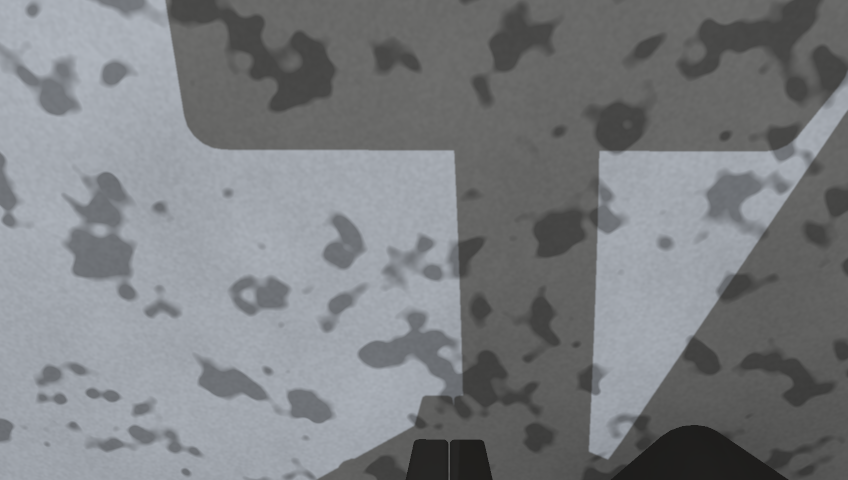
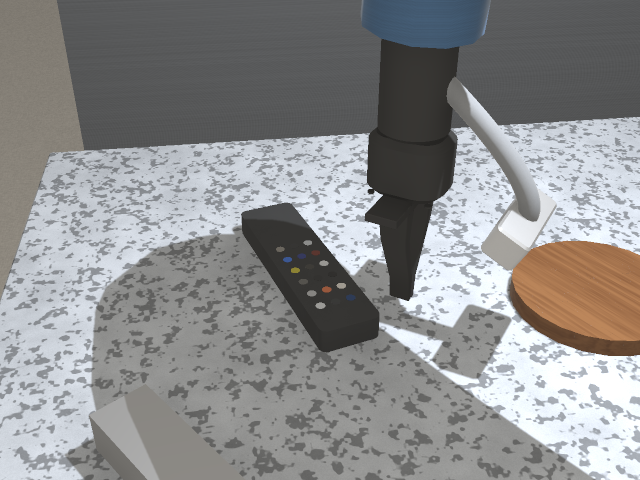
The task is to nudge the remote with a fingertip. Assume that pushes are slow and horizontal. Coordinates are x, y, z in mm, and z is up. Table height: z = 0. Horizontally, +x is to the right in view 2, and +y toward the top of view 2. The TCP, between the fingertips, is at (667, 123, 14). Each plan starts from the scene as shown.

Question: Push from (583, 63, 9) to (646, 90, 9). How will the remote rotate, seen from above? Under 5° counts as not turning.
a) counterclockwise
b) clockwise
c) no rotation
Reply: a

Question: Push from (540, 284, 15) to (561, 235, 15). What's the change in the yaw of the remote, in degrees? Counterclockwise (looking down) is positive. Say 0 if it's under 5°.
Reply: 0

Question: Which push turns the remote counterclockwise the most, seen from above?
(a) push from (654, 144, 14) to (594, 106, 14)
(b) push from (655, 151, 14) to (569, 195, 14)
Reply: (b)

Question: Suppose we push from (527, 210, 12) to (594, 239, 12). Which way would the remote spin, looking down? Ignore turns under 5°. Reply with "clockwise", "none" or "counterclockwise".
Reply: clockwise

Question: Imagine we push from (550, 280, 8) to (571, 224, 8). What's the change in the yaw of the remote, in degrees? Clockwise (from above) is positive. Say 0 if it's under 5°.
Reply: 0

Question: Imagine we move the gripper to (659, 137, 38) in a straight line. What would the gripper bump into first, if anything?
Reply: Nothing

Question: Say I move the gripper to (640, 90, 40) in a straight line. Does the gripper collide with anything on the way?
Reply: No.
